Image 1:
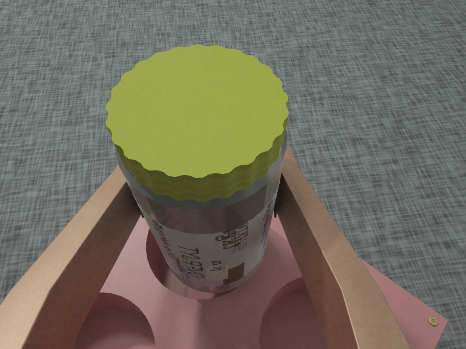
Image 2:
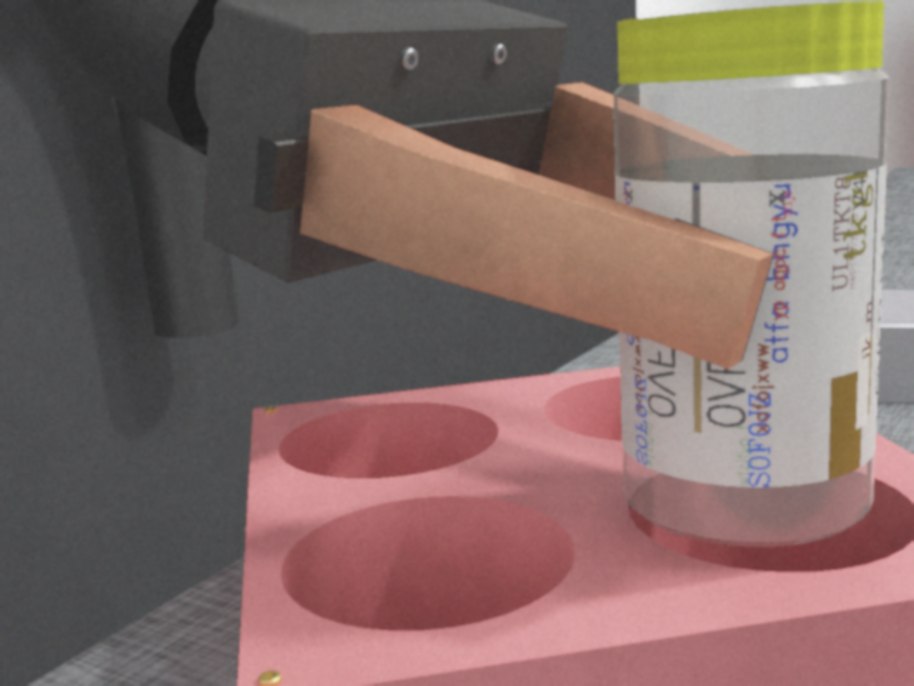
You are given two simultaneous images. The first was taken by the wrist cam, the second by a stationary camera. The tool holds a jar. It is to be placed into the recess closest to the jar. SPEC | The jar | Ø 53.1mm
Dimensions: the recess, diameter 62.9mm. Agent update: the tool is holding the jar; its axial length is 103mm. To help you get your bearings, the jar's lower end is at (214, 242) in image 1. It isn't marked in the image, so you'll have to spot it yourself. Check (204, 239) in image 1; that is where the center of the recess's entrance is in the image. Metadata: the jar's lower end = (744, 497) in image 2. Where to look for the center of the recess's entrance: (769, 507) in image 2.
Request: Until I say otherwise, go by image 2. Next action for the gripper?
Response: Move the jar 5.4 mm to the right and 4.3 mm away from the viewer. Then slide it straight in.
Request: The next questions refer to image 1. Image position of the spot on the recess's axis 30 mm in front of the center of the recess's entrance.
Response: (199, 215)
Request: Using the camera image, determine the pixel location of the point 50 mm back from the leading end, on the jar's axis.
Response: (209, 195)
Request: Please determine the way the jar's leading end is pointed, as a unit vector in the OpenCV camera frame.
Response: [0.00, 0.55, 0.84]
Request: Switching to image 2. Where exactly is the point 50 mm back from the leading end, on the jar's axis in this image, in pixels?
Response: (745, 276)
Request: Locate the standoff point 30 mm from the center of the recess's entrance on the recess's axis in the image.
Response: (770, 380)
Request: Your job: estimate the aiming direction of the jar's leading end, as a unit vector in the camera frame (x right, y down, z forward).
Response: [0.06, 0.97, 0.25]
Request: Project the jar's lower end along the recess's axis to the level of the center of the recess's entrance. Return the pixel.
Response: (744, 513)
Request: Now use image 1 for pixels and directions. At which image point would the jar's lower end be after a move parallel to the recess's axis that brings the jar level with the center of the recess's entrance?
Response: (215, 245)
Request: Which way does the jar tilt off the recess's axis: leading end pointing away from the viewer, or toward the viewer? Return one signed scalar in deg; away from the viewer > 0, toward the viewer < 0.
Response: 0
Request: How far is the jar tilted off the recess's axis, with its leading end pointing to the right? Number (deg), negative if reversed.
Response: 0
